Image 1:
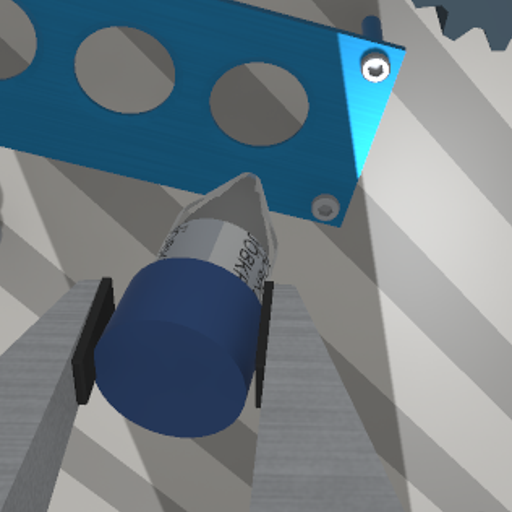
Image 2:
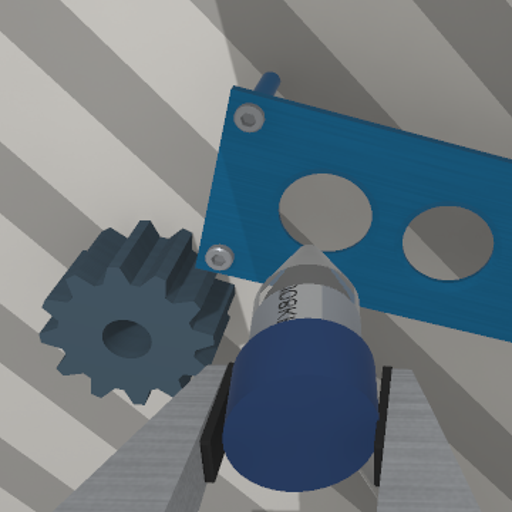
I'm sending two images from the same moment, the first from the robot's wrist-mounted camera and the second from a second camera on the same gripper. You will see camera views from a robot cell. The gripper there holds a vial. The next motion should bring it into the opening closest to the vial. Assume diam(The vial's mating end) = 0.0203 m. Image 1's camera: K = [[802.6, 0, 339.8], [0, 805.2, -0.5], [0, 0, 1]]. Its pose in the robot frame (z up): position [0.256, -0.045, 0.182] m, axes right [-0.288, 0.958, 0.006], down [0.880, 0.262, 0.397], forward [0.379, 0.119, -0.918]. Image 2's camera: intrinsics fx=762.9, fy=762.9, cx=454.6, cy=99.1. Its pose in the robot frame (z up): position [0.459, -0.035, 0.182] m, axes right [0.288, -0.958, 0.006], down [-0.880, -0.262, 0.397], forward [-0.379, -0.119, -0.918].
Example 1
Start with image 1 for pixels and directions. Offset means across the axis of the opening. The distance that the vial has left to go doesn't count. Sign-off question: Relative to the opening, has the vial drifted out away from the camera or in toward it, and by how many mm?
Out away from the camera, 4 mm
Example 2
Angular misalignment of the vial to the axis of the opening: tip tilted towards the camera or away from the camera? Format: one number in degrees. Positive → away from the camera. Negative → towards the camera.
-1.9
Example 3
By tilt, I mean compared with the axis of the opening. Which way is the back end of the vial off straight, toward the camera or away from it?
Away from the camera, by 1.9°.
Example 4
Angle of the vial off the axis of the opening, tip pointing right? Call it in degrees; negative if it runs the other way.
8.4
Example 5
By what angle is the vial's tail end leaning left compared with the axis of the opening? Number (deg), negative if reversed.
8.4
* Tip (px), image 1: (249, 182)
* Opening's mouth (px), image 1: (258, 109)
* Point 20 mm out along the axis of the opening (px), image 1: (250, 159)
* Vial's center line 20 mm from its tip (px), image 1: (222, 247)
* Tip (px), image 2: (308, 254)
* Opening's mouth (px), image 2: (324, 217)
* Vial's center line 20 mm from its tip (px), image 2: (306, 313)
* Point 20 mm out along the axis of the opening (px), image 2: (310, 265)
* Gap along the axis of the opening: 22 mm
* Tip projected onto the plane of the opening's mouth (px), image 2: (324, 201)
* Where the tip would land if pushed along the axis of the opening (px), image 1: (258, 125)
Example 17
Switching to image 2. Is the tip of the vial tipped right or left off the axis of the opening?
Left
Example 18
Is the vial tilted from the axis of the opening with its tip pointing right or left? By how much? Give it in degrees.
8.1 deg left
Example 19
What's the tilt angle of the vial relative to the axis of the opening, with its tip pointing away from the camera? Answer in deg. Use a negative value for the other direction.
2.9
